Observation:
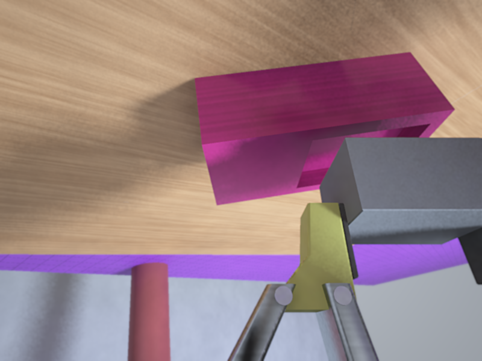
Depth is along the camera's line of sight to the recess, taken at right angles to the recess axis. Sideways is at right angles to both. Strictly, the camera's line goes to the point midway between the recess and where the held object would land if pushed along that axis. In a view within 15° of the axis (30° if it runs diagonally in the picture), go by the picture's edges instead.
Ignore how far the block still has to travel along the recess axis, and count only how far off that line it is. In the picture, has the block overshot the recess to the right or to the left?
It has overshot to the right.
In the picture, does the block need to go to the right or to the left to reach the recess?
It needs to go to the left.
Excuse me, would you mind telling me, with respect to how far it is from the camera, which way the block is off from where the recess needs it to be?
Too near the camera
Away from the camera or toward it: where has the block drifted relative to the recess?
Toward it
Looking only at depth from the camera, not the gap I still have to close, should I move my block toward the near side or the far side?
Toward the far side.
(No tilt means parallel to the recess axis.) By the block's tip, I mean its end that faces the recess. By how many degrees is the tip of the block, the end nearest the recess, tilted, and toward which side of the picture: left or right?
8° to the right
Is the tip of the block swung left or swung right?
It's swung right.
